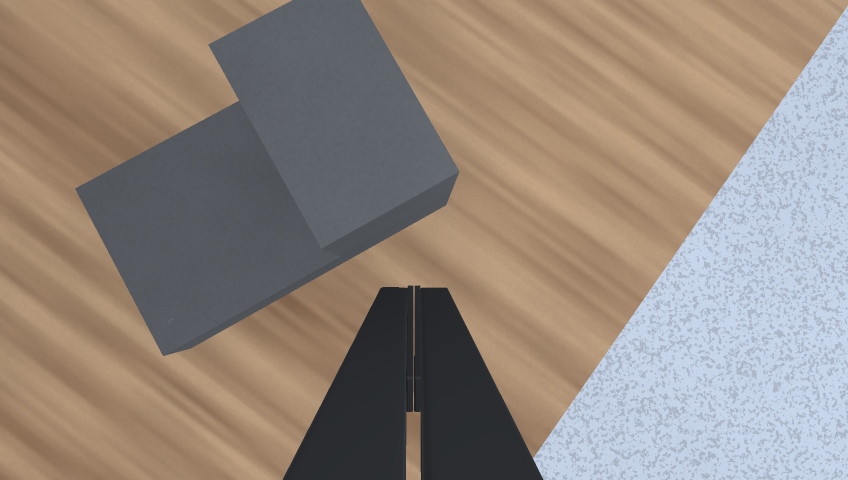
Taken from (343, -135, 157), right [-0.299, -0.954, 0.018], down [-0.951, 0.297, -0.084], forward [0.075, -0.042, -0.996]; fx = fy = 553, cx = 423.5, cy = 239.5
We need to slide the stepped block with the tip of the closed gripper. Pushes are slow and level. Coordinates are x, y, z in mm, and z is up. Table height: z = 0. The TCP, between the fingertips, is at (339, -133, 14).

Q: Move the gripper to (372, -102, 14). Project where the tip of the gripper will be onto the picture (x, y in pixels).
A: (262, 216)

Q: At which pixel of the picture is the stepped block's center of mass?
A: (297, 172)

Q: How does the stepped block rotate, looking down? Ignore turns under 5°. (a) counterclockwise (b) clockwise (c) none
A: b

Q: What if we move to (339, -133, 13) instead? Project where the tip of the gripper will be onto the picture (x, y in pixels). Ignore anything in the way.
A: (414, 302)

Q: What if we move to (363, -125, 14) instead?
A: (358, 224)
